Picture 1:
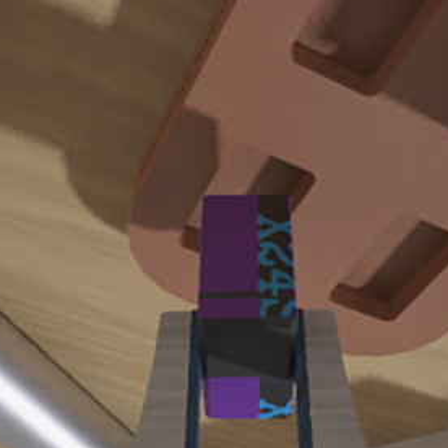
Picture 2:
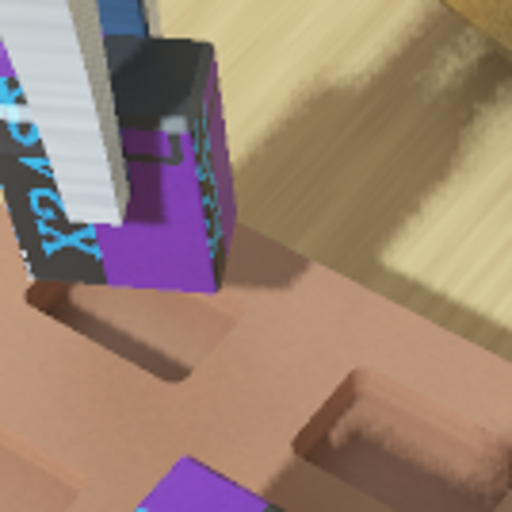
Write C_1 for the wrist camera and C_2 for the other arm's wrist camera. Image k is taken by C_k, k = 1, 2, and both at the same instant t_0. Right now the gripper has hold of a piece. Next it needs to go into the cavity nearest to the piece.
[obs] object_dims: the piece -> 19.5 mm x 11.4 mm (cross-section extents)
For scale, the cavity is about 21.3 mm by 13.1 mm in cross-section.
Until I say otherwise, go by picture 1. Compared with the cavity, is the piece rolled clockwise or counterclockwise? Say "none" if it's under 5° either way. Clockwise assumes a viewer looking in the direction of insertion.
Counterclockwise
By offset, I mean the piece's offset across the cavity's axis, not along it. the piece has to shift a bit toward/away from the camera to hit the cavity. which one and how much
away, 1 mm
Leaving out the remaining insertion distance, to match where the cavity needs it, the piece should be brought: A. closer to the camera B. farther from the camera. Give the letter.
B
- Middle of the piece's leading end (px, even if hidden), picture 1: (246, 245)
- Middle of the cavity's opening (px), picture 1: (243, 211)
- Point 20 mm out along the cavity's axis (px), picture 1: (242, 312)
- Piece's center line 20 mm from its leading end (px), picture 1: (247, 358)
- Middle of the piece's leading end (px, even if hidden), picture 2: (134, 248)
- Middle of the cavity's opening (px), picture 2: (135, 302)
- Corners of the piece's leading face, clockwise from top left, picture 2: (58, 206), (229, 219), (213, 293), (37, 279)
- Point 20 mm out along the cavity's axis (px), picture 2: (106, 160)
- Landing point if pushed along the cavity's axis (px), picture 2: (145, 306)
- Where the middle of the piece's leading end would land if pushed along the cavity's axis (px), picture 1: (247, 205)
